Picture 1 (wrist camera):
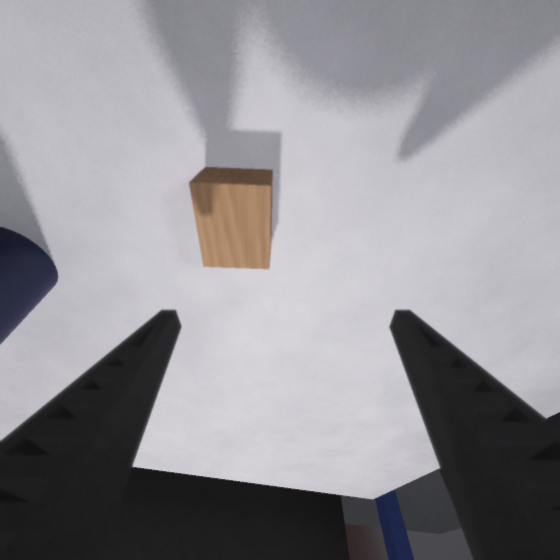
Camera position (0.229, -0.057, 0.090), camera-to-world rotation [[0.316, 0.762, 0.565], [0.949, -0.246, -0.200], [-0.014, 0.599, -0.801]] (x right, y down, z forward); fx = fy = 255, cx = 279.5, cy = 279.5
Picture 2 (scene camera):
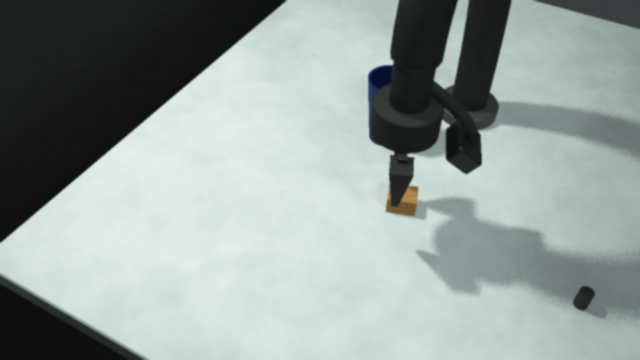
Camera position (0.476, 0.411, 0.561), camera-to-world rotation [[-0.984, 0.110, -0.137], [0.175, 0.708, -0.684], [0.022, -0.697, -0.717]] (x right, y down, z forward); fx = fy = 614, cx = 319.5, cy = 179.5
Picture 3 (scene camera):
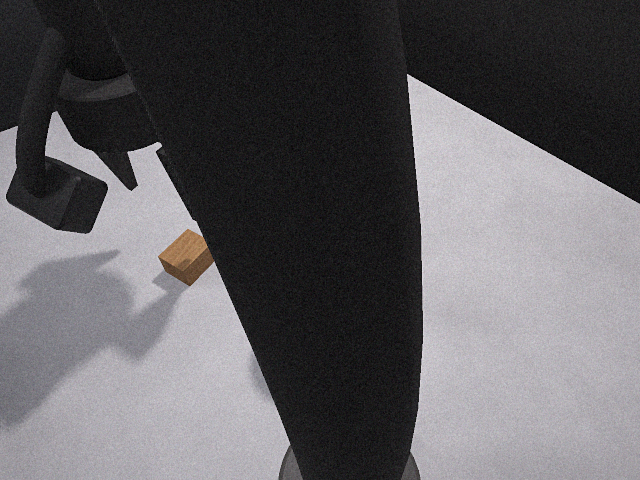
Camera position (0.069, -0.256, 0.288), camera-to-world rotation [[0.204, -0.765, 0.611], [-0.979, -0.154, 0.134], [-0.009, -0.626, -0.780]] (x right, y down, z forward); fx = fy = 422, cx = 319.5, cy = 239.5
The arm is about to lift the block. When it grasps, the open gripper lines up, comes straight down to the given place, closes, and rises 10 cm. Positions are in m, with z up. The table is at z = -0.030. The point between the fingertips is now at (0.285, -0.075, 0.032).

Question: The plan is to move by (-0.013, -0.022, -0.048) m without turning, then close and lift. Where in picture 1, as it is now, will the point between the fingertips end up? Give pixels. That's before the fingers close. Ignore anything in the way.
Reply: (231, 233)

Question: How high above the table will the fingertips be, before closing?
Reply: 0.013 m

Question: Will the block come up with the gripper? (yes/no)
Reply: yes
